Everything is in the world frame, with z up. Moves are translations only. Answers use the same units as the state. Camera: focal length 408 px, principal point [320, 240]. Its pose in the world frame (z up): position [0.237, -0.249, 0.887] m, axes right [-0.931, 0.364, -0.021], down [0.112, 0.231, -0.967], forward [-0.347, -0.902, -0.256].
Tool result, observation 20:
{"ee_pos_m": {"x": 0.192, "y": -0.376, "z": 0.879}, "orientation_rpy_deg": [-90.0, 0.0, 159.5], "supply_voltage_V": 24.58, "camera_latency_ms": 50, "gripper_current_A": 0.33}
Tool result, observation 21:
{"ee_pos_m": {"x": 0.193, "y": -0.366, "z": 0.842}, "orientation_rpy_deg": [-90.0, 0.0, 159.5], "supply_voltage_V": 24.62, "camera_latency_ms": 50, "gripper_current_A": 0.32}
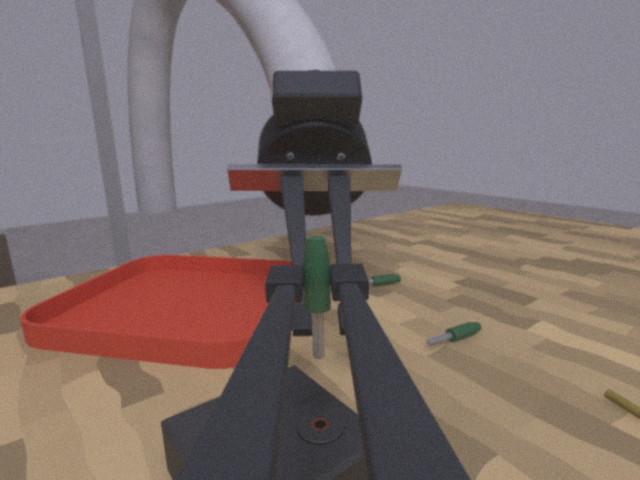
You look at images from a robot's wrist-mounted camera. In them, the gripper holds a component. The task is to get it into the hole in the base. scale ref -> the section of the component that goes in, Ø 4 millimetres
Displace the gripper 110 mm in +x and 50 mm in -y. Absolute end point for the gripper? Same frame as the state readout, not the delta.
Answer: {"x": 0.303, "y": -0.416, "z": 0.842}
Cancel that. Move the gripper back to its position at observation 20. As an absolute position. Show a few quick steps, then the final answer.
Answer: Now at {"x": 0.193, "y": -0.366, "z": 0.842}
Move by {"x": -0.001, "y": -0.010, "z": 0.037}
x: 0.193 - 0.001 = 0.192
y: -0.366 - 0.010 = -0.376
z: 0.842 + 0.037 = 0.879
=> {"x": 0.192, "y": -0.376, "z": 0.879}
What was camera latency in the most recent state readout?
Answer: 50 ms
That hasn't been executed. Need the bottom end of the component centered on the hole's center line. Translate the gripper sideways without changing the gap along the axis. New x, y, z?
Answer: {"x": 0.193, "y": -0.366, "z": 0.842}
